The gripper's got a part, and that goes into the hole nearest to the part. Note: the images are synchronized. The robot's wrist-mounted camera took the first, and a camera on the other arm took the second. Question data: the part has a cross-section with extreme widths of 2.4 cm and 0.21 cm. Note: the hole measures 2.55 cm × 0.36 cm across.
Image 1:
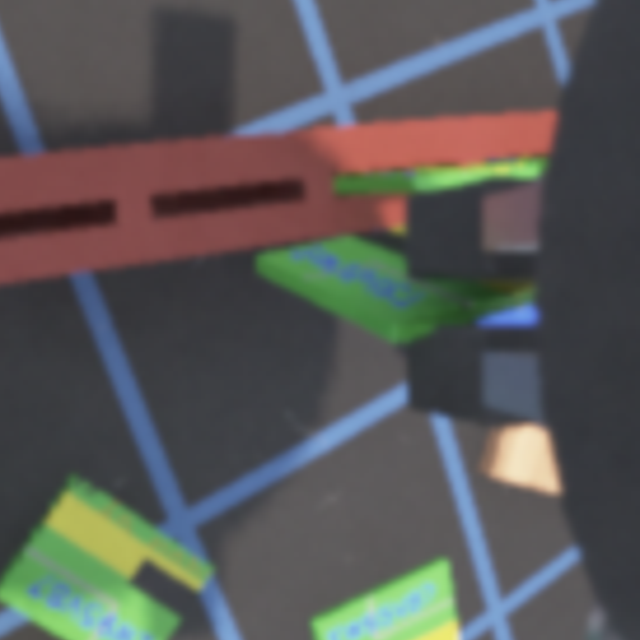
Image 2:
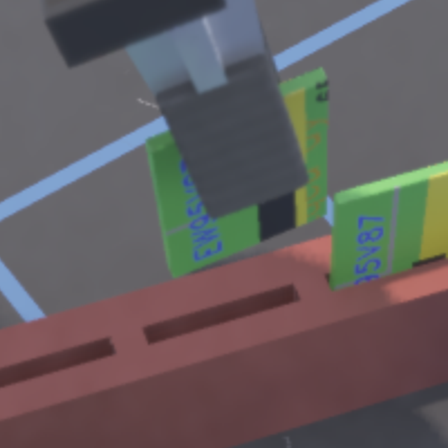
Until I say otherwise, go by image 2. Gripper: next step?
Tilt the part's tail end 10 degrees away from the viewer, pivoting on its leading end. Roll it 4 degrees clockwise, as seen from its tail end. Shift the part 4.4 mm to the left and 5.5 mm away from the viewer. Then slide it straight in.
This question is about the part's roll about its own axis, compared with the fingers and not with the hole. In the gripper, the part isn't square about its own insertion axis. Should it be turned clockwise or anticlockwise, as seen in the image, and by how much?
clockwise, 12°
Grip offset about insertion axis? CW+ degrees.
-12°
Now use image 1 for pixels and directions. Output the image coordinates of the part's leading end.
[340, 245]
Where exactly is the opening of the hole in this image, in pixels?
[230, 197]
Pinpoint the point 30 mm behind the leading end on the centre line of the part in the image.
[480, 304]
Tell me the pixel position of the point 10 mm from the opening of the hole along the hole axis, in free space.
[265, 197]
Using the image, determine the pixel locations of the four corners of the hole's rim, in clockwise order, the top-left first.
[149, 194], [304, 177], [306, 201], [152, 220]
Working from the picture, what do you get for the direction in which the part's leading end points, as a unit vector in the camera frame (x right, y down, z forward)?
[-0.39, -0.25, 0.89]
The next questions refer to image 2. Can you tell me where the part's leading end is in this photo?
[247, 241]
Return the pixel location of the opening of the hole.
[221, 313]
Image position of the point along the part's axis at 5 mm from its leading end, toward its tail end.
[246, 222]
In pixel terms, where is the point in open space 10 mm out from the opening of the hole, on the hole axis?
[219, 272]
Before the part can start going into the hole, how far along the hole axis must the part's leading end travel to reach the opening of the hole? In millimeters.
23.4 mm
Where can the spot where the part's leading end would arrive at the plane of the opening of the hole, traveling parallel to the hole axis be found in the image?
[250, 341]
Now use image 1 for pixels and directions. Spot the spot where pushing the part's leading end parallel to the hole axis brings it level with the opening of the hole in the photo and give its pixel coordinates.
[250, 240]
